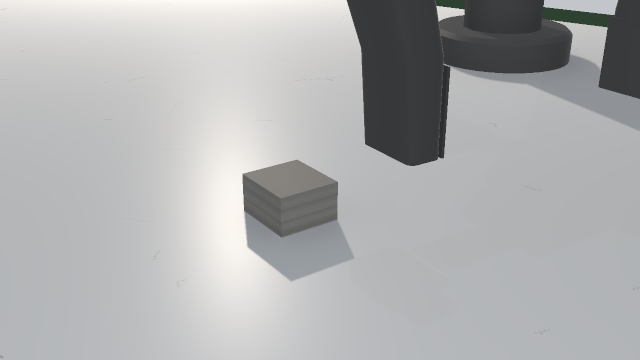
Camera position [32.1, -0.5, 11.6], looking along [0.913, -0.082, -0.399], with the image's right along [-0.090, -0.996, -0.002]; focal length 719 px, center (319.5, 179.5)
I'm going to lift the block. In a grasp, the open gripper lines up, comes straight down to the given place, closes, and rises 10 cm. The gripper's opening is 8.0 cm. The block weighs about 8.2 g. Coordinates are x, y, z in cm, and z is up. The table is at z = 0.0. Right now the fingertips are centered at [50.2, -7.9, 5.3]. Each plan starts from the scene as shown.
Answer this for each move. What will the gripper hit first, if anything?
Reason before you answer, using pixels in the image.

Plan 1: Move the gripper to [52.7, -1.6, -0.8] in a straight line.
Path of the gripper's tip: [531, 117] to [298, 276]
Height above the table: 5.3 cm to -0.8 cm
After 8.0 cm, a finger hits the table at [402, 217].
Answer: The table

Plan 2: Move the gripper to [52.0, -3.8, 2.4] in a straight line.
Path of the gripper's tip: [531, 117] to [370, 194]
Height above the table: 5.3 cm to 2.4 cm
Nothing is in the way.
Answer: Nothing

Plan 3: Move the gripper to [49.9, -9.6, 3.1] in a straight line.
Path of the gripper's tip: [531, 117] to [583, 194]
Height above the table: 5.3 cm to 3.1 cm
Nothing is in the way.
Answer: Nothing
